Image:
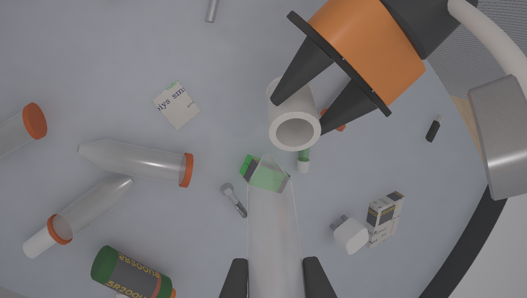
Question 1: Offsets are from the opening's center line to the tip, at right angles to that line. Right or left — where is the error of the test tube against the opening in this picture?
Left

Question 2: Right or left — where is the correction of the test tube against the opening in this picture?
Right

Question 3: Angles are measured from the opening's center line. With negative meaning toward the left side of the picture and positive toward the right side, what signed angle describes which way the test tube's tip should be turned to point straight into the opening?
+2°

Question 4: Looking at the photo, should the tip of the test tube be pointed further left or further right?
It should be pointed further right.
